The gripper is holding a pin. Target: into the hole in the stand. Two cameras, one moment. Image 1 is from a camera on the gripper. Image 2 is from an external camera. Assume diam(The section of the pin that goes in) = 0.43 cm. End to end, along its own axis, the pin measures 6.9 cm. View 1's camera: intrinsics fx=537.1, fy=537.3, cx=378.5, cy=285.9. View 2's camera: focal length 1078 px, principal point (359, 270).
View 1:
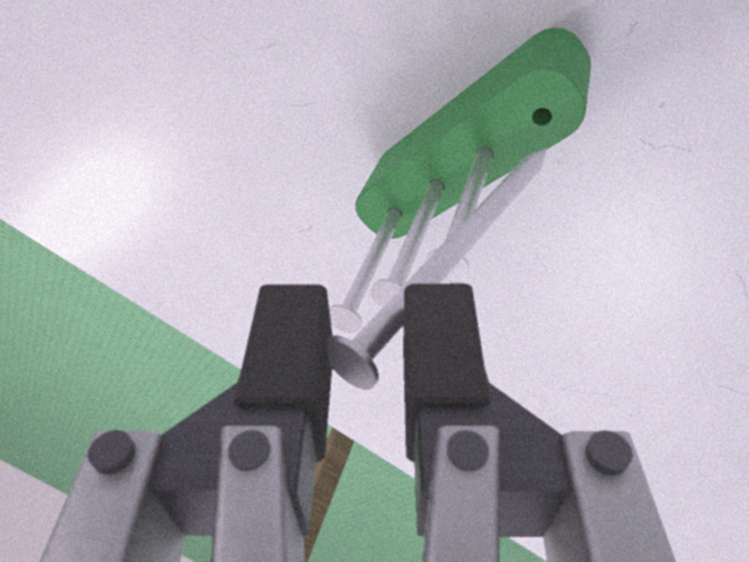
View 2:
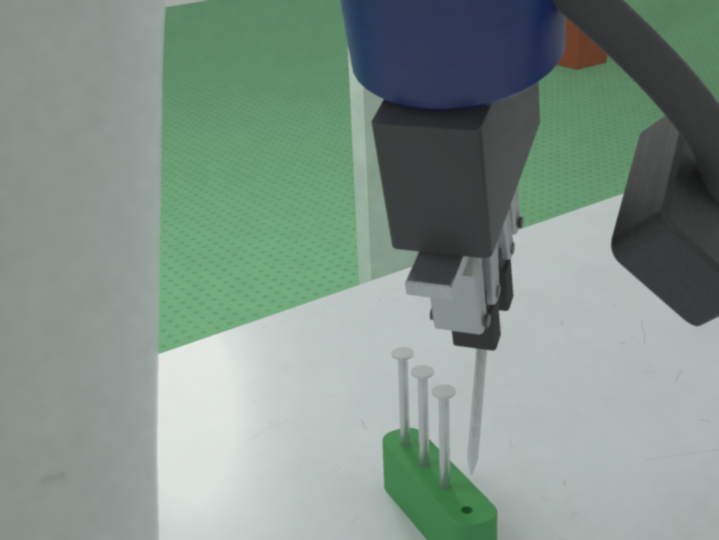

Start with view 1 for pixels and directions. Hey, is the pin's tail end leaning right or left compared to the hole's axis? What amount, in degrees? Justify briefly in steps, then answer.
Leading end at (545, 149)
50 mm back along its center line: (419, 287)
If it were straight, that would be at (511, 318)
The difference has a component of 96.6 px left
At about 6.43 px/mm, that's 96.6 / 6.43 = 15.0 mm
Its tail end leans asin(15.0 / 50) = 17° that way, so its leading end points right
So: Left, 17°
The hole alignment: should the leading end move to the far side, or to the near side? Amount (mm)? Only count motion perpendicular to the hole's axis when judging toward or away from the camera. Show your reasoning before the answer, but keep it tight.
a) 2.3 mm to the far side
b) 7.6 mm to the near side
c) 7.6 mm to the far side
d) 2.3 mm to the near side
View 1: leading end at (545, 149), hole at (541, 117)
View 2: leading end at (471, 474), hole at (466, 509)
Let g be the gap along the axis, d the offset away from view 1's camera, and s the offset to the right in view 1
s ≈ 2.3 mm
In view 1 it looks 6.4 mm out along the axis: 0.46 g + 0.89 d - 0.02 s = 6.4
In view 2 it looks 13.1 mm out along the axis: 0.8 g + 0.15 d - 0.58 s = 13.1
Solving: g = 18.5 mm, d = -2.3 mm
So: a
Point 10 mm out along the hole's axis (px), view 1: (537, 137)
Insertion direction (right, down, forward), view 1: [0.31, -0.68, 0.66]
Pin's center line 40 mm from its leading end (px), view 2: (479, 373)
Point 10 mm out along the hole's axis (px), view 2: (466, 488)
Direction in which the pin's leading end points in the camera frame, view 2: [-0.06, 0.99, 0.14]
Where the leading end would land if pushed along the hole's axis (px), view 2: (471, 514)
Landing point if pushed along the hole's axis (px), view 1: (553, 108)
